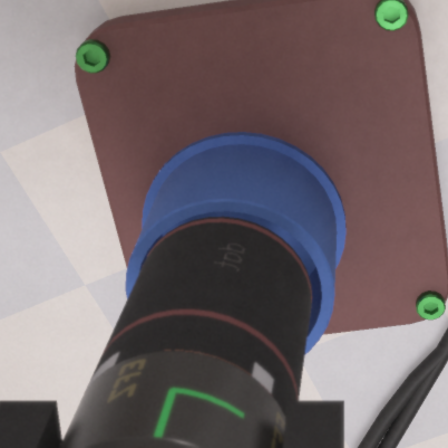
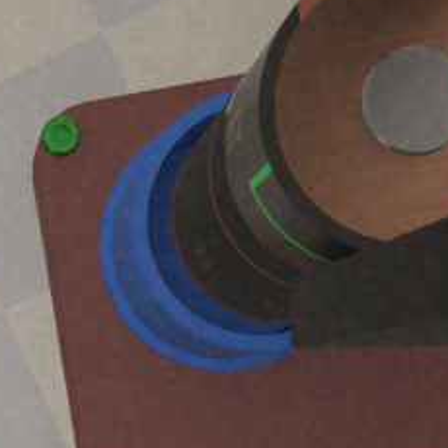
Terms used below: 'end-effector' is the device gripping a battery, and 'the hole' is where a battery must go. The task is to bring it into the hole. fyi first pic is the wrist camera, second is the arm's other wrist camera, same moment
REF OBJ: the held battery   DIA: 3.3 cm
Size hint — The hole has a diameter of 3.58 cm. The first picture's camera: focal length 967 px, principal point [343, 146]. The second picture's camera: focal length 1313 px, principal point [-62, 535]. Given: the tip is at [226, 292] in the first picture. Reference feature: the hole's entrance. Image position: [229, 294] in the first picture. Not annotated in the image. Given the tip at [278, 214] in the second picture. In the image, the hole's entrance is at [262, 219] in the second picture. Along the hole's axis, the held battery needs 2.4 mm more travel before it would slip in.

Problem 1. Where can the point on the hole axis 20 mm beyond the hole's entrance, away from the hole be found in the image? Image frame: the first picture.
[216, 354]
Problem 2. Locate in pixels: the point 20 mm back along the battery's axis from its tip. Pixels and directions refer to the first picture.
[208, 354]
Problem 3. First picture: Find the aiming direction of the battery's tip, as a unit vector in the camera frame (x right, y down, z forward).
[0.04, -0.39, 0.92]
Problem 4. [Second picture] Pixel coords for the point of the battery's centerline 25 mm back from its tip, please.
[322, 178]
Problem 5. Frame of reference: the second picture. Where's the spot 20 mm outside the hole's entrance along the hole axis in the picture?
[295, 196]
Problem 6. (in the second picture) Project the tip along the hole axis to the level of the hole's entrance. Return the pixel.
[274, 216]
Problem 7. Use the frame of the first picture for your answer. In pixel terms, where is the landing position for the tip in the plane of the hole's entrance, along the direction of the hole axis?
[227, 285]
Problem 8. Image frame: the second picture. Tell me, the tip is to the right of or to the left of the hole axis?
Right
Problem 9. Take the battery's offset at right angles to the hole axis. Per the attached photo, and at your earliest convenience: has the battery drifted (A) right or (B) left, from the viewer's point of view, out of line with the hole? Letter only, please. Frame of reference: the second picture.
A
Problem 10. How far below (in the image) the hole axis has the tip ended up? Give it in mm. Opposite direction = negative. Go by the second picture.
-0.3
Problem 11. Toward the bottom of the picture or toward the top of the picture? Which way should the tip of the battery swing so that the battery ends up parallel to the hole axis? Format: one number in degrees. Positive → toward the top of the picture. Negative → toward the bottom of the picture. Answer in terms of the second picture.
+2
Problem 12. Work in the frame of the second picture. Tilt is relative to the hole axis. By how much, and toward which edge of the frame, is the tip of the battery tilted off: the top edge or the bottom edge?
2° toward the bottom edge
